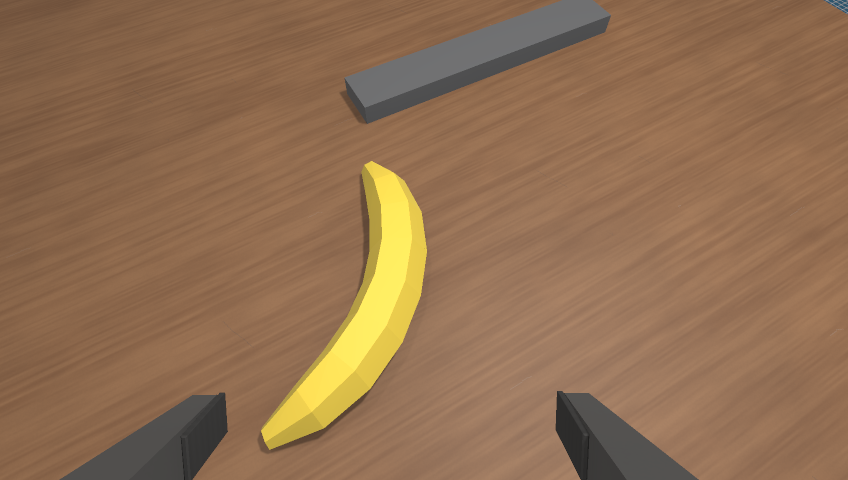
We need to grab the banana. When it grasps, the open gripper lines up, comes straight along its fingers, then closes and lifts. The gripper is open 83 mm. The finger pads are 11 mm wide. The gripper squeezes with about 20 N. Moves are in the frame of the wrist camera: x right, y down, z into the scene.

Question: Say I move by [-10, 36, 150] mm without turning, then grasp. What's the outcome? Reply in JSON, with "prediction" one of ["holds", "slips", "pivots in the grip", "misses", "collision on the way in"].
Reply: {"prediction": "collision on the way in"}

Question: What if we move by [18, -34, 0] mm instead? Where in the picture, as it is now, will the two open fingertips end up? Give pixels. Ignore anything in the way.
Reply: [299, 275] and [628, 274]

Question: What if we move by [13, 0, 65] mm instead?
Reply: [328, 352] and [544, 351]
